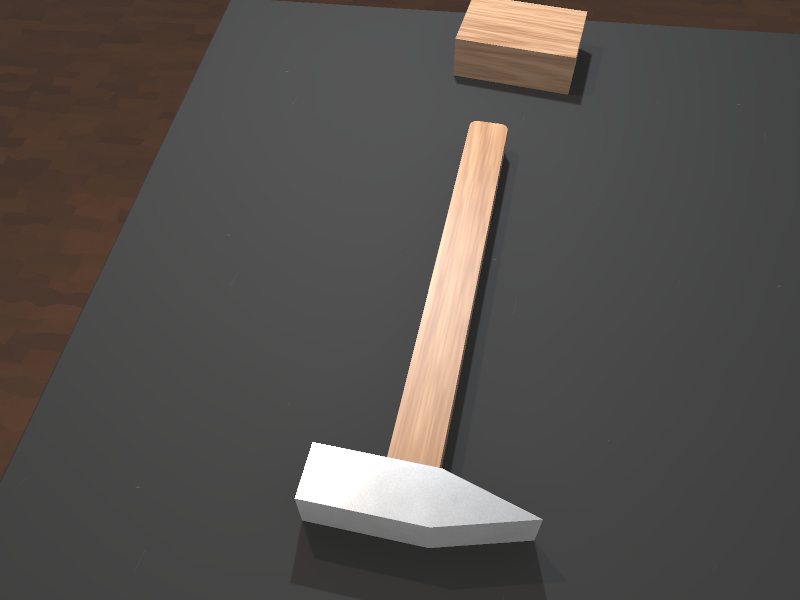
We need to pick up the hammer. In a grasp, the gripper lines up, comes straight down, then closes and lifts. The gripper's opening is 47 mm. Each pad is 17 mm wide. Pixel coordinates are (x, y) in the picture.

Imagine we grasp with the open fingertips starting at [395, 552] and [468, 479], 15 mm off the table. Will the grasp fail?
No
